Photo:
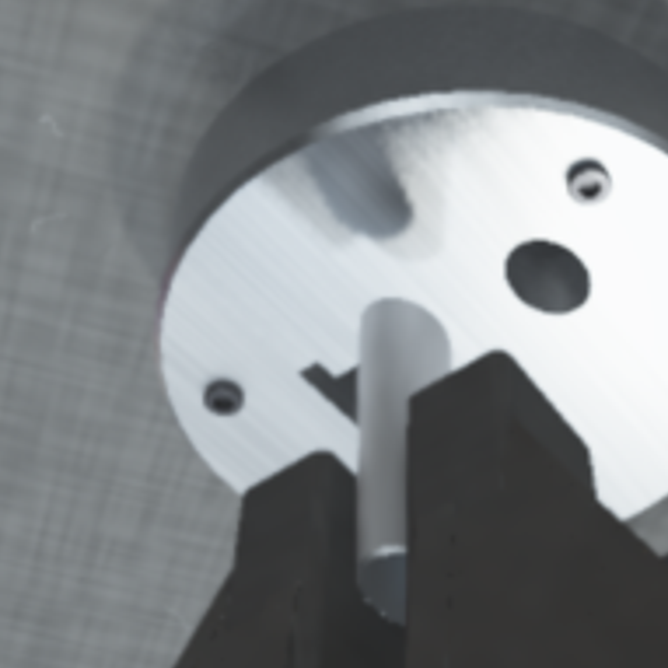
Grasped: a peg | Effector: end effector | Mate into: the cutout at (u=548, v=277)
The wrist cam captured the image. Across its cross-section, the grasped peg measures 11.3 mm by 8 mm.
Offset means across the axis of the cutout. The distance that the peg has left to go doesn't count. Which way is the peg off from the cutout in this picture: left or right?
left
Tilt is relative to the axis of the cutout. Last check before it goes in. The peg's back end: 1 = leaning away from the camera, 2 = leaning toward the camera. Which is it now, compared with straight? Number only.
2
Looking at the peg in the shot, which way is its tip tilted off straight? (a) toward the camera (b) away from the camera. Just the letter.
b
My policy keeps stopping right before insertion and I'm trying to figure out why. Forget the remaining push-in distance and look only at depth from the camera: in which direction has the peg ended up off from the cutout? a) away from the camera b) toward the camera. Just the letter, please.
b
